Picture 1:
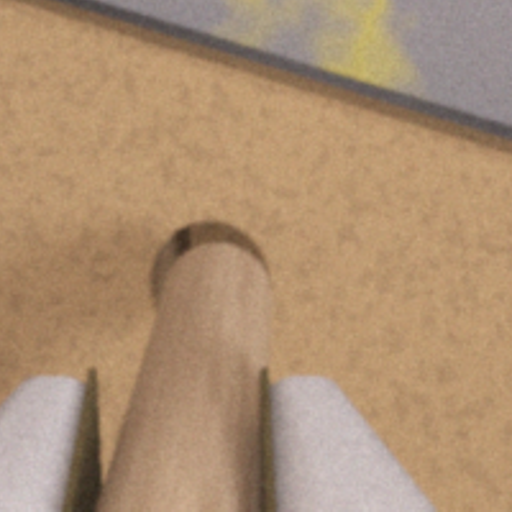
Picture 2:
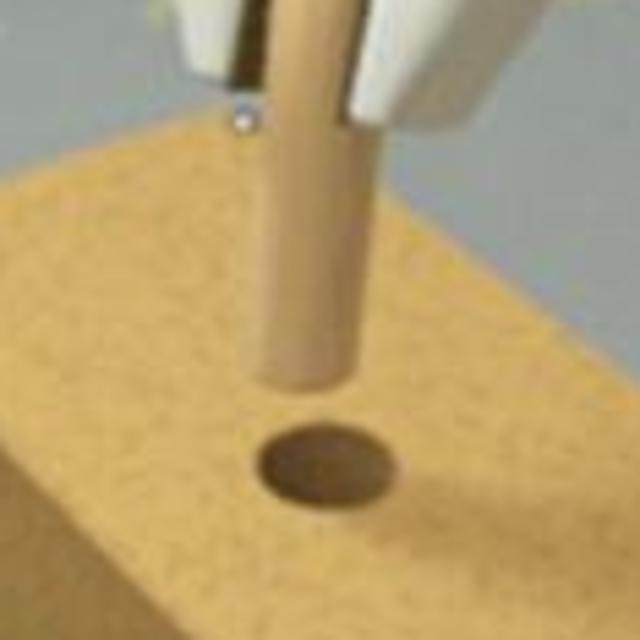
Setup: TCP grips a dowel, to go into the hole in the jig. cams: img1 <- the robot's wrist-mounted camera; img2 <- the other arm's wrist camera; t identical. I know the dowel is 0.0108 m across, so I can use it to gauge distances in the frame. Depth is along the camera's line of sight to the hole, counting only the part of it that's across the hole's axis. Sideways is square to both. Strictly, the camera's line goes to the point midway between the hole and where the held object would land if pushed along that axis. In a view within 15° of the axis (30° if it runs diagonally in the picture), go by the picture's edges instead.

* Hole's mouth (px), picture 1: [209, 283]
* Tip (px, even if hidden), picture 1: [219, 291]
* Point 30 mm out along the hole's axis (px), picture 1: [156, 380]
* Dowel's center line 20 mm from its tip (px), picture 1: [199, 404]
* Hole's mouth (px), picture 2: [328, 464]
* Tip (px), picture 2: [297, 372]
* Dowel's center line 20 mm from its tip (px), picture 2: [318, 168]
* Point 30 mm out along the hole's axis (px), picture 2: [337, 188]
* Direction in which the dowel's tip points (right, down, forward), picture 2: [-0.08, 0.95, 0.31]
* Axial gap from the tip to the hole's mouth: 10.2 mm
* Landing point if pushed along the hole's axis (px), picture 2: [295, 462]
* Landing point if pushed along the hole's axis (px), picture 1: [231, 267]

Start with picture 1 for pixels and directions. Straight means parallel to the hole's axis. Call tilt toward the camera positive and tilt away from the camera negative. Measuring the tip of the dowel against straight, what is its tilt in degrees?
+8°

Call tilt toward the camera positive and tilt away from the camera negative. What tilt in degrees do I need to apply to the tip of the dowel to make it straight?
-8°

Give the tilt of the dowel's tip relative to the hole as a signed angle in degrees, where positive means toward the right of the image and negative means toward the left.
-7°

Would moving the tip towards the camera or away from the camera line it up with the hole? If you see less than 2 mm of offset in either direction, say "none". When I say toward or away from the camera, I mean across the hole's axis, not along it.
Away

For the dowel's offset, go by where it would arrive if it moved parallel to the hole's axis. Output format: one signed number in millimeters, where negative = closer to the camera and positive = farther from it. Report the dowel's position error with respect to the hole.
-2.8

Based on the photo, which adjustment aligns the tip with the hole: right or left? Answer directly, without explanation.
Left
